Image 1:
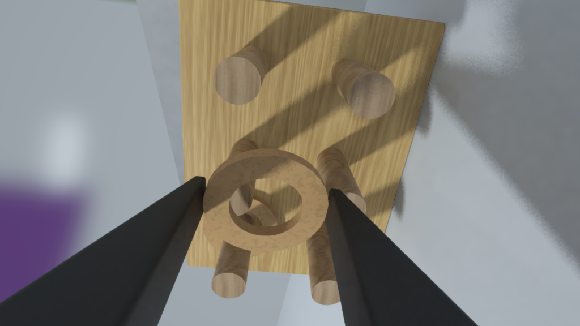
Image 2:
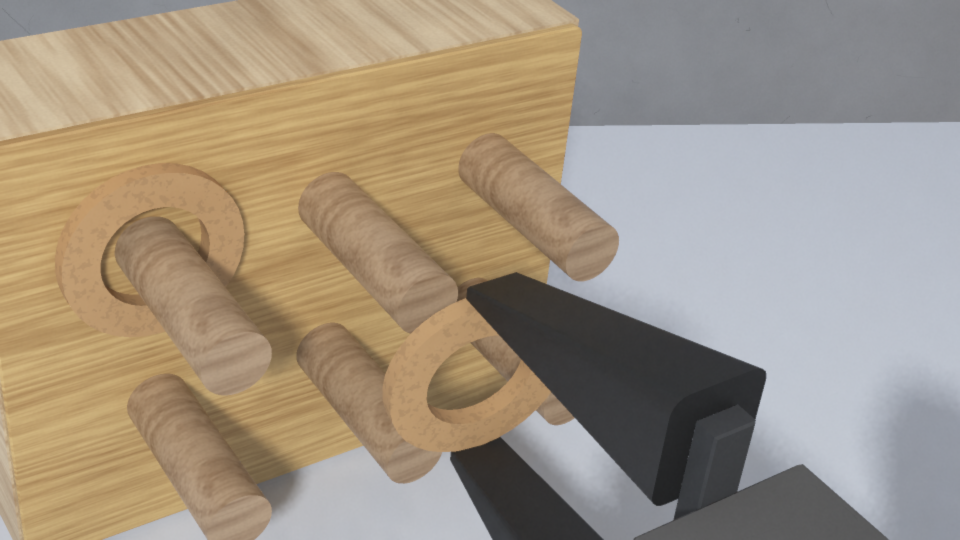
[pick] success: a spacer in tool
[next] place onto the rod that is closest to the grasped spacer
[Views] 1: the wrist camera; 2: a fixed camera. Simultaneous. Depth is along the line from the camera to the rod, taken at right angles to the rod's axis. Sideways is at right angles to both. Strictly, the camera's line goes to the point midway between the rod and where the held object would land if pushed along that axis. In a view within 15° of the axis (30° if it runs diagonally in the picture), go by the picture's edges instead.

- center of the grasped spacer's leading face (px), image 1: (266, 200)
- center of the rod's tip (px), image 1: (232, 199)
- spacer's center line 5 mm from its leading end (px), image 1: (266, 208)
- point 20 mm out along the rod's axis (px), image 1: (223, 228)
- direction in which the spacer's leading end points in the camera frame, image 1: [-0.06, -0.54, 0.84]
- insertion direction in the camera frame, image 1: [-0.02, -0.41, 0.91]
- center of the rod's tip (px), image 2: (427, 304)
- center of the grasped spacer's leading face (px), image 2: (471, 366)
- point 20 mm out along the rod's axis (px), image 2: (473, 351)
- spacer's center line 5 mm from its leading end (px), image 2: (479, 380)
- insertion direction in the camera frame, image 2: [-0.54, -0.52, 0.66]
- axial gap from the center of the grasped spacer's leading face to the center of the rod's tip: 9.9 mm
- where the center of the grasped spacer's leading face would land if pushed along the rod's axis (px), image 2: (449, 343)
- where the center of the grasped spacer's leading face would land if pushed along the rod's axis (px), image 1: (267, 187)
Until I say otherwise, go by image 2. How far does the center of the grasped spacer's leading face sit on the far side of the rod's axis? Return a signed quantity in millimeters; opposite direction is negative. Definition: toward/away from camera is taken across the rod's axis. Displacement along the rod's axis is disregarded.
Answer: 15.9
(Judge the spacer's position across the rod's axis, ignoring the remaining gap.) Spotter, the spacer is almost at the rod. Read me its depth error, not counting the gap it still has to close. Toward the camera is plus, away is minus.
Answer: -15.9 mm
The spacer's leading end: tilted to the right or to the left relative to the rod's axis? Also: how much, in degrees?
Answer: right, 8 degrees
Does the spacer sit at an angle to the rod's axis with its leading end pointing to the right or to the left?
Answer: right
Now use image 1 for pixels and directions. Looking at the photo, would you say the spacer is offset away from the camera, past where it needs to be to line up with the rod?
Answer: No
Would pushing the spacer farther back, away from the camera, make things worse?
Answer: No
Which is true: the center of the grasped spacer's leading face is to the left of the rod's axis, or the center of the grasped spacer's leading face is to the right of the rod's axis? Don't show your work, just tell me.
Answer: right
